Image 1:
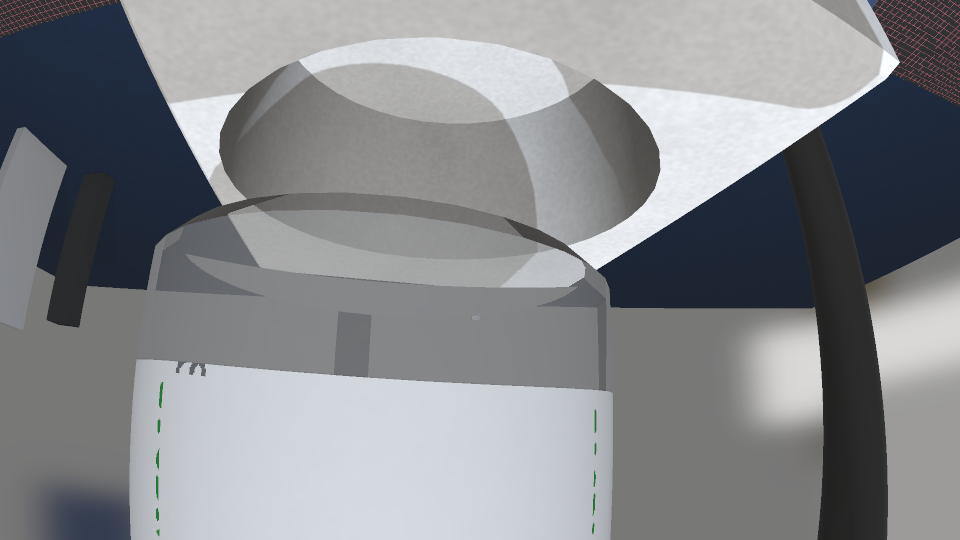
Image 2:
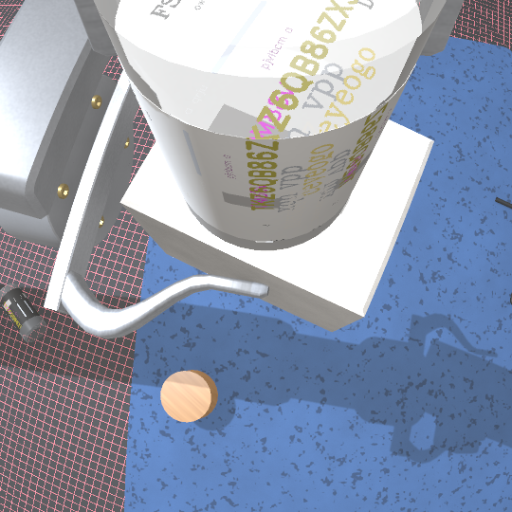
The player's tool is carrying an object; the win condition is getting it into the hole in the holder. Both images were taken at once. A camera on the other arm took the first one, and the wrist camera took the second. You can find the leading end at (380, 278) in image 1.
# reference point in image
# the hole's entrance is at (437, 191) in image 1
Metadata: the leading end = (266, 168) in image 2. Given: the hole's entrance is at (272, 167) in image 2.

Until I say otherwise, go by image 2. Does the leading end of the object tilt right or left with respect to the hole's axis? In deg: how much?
0 degrees
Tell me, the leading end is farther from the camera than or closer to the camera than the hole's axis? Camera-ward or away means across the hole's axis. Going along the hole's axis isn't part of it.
Closer
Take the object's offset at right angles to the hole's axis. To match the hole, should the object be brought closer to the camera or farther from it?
Farther
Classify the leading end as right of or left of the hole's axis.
Left
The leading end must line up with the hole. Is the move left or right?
Right
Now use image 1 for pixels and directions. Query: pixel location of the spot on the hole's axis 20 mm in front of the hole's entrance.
(428, 388)
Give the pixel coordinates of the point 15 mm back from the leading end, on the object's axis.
(371, 435)
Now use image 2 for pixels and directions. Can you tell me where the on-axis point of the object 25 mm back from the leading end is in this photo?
(266, 118)
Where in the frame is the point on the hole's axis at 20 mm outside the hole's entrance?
(273, 131)
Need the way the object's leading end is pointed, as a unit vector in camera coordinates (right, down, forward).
[-0.04, 0.22, 0.97]
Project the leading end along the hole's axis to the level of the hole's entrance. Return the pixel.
(266, 183)
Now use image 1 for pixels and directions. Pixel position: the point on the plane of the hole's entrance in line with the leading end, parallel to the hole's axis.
(389, 188)
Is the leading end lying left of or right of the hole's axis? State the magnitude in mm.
5 mm left
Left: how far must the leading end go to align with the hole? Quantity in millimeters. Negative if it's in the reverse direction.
-5
